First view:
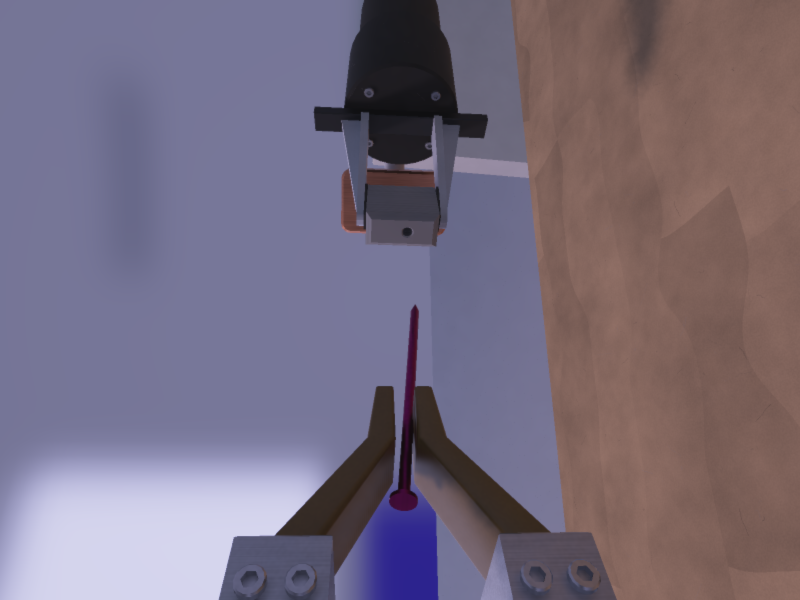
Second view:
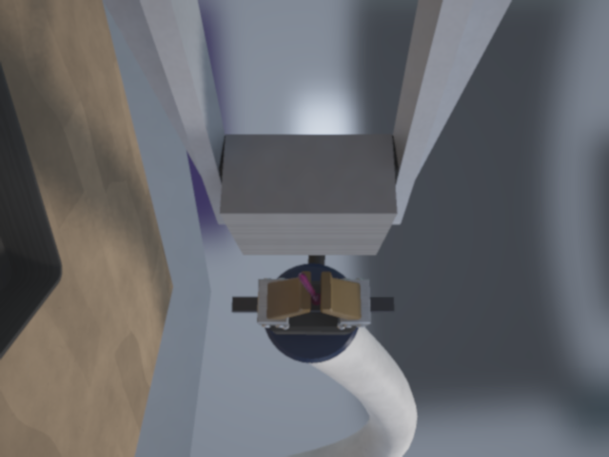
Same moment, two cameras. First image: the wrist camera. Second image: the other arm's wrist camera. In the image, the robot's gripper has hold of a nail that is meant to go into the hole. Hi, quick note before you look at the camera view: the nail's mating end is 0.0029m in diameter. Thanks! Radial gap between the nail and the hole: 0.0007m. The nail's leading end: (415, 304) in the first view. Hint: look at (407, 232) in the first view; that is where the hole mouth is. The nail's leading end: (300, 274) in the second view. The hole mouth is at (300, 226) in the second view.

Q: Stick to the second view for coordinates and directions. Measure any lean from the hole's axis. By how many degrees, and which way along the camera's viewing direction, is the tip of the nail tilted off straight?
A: 3° toward the camera
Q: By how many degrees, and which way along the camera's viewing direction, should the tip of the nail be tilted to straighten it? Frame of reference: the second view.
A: 3° away from the camera
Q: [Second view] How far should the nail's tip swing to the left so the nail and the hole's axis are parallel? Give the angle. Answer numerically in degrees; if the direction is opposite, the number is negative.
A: -5
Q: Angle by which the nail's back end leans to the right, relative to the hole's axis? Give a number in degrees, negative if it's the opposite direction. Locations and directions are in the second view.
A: +5
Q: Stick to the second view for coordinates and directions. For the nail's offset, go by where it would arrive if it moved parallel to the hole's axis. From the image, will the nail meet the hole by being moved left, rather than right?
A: No
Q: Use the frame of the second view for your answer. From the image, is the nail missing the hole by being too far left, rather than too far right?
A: Yes
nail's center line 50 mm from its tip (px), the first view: (408, 409)
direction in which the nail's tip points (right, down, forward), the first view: [0.06, -0.54, 0.84]
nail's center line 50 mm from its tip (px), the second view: (312, 292)
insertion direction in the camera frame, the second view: [0.00, -0.33, -0.94]
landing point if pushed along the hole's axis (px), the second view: (295, 228)
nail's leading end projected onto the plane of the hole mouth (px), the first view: (410, 233)
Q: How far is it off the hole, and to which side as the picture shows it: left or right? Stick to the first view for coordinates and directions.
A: 1.2 mm to the right
